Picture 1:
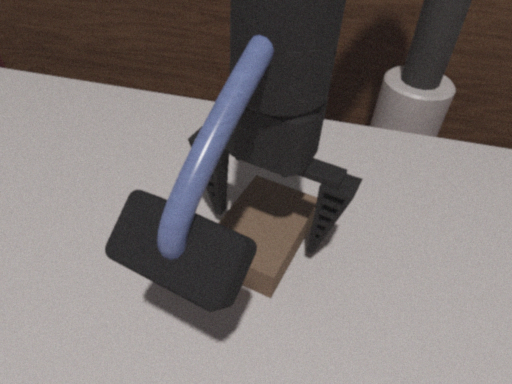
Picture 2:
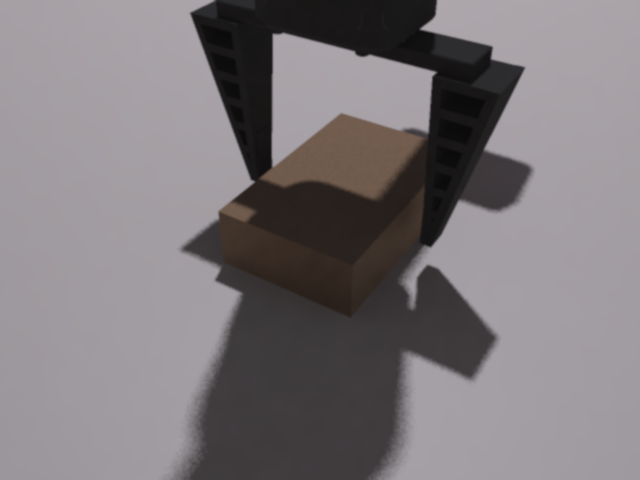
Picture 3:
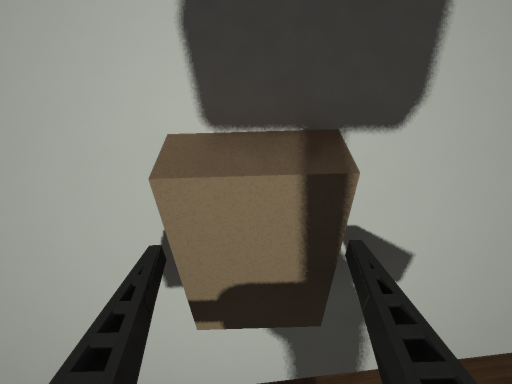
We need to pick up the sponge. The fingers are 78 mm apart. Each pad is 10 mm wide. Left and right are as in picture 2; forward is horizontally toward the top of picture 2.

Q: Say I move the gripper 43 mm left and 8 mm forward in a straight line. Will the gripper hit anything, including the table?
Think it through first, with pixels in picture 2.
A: Path of the gripper's tip: (341, 206) to (241, 195)
Height above the table: 13 mm to 13 mm
After 9 mm, a finger hits the sponge at (398, 214).
Answer: Yes
